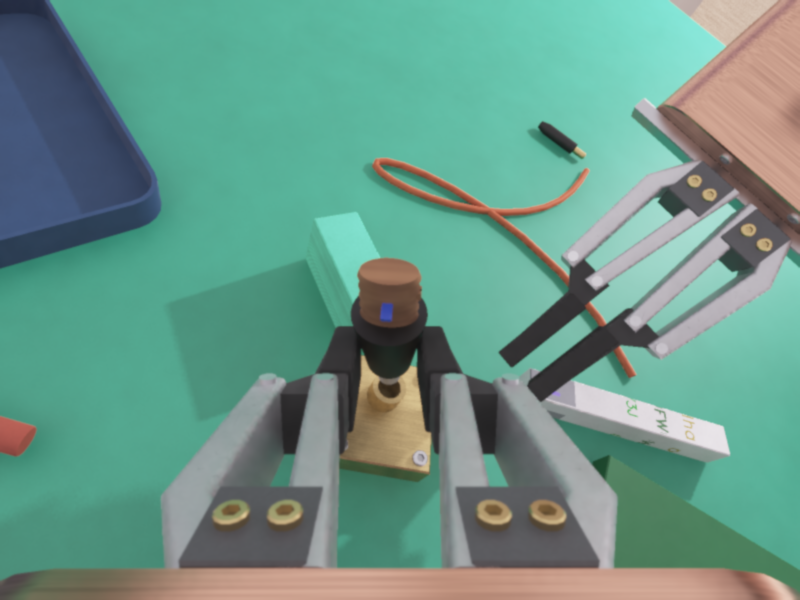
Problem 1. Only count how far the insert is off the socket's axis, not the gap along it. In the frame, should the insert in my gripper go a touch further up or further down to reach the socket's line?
up
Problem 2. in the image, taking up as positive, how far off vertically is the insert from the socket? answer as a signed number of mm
-2.1 mm
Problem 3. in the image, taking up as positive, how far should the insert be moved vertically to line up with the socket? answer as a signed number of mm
+2.1 mm
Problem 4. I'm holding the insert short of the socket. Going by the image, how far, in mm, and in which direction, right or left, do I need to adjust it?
4.6 mm, right
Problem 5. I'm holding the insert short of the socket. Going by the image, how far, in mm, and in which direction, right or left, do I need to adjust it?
4.6 mm, right
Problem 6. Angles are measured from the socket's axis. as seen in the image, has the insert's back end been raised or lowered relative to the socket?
it's been raised.
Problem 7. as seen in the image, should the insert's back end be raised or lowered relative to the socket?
it should be lowered.
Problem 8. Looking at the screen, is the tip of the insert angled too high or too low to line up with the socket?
Too low
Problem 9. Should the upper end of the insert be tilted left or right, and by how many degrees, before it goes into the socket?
Right, 15 degrees
